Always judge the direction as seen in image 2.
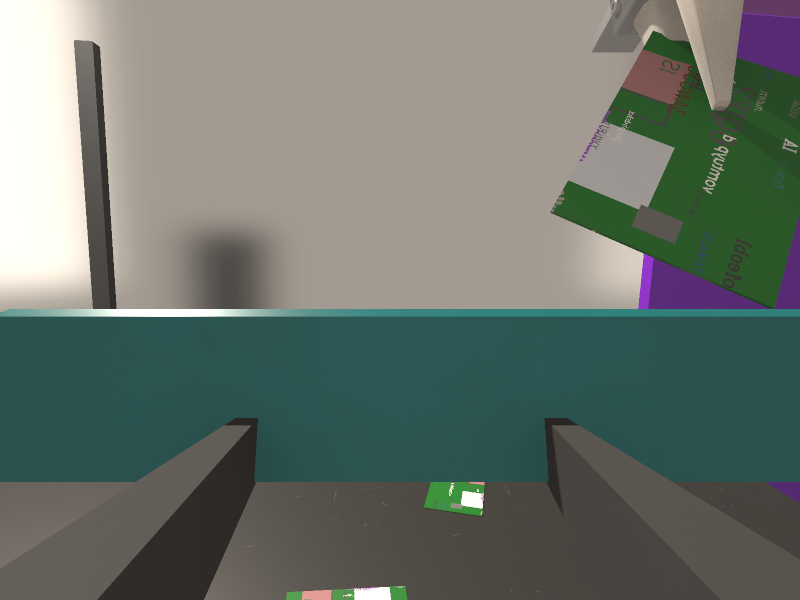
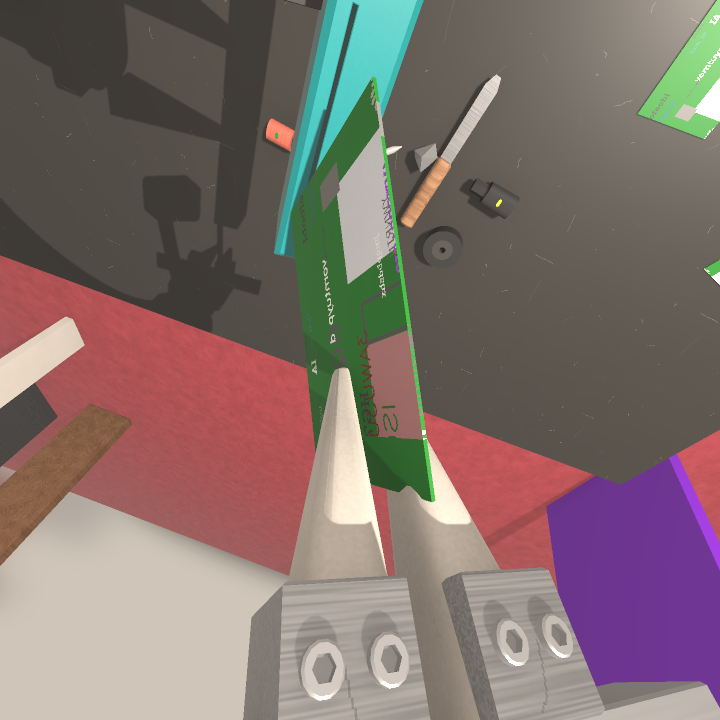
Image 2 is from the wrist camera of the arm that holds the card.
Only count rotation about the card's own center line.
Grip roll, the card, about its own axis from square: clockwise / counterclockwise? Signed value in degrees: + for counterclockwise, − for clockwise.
-8.6
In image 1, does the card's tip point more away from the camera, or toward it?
toward
